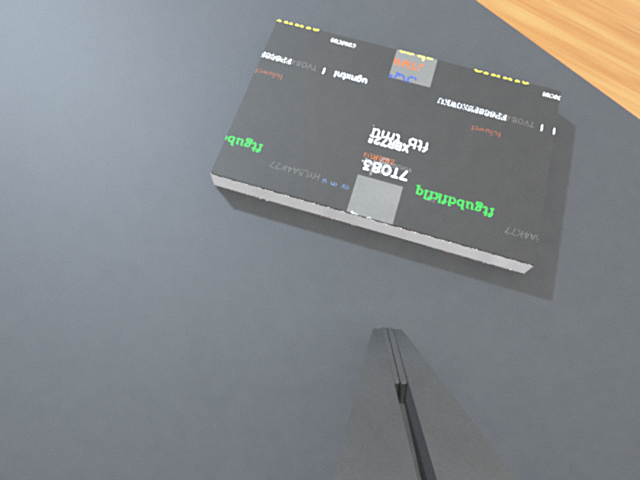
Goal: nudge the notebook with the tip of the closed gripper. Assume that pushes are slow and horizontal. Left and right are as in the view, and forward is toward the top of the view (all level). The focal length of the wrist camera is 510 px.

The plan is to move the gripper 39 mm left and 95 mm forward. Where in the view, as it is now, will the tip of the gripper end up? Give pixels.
[284, 111]

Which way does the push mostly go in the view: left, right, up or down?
up

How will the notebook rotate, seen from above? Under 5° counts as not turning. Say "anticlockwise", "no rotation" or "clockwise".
clockwise

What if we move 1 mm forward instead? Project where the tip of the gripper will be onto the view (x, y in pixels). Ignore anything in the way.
[385, 334]

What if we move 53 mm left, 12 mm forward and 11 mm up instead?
[235, 294]
